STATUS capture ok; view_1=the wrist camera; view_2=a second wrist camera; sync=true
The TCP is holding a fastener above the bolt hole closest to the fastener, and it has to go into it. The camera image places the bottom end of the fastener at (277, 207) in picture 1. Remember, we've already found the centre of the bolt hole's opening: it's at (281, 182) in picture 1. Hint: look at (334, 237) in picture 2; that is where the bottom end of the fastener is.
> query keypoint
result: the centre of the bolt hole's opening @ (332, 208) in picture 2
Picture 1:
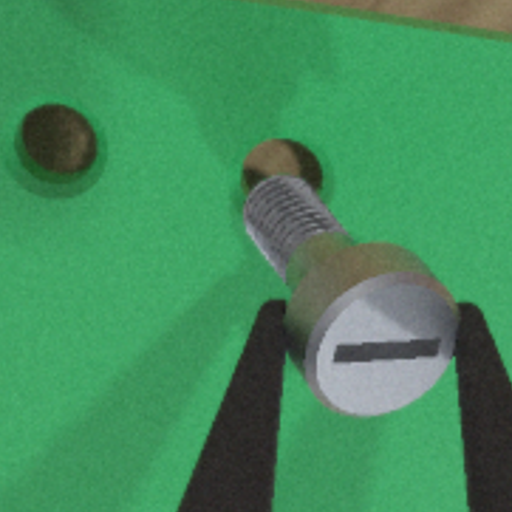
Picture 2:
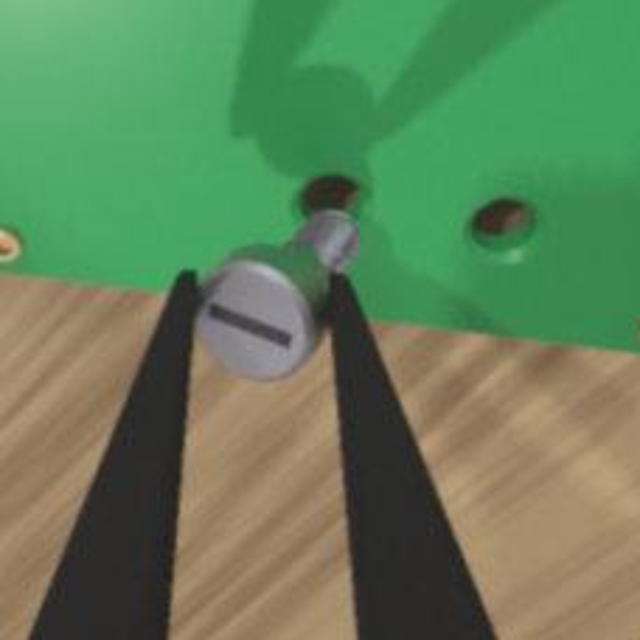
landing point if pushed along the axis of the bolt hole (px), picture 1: (280, 185)
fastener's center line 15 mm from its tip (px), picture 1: (333, 279)
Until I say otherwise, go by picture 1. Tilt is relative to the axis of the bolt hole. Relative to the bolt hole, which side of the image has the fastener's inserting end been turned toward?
Left
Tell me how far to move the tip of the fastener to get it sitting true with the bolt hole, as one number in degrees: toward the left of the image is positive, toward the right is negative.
-25°
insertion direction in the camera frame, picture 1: [0.02, -0.39, 0.92]
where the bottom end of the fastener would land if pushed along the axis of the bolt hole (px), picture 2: (332, 205)
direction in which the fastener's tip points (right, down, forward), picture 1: [-0.38, -0.53, 0.76]
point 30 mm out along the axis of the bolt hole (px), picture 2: (342, 350)
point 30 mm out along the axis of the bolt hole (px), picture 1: (265, 281)
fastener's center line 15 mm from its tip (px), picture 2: (291, 281)
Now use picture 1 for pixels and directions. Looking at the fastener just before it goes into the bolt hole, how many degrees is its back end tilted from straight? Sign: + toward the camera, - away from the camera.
-8°
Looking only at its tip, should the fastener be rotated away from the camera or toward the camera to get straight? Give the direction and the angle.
Away from the camera, 8°
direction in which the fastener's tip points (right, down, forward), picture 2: [0.41, -0.41, 0.81]
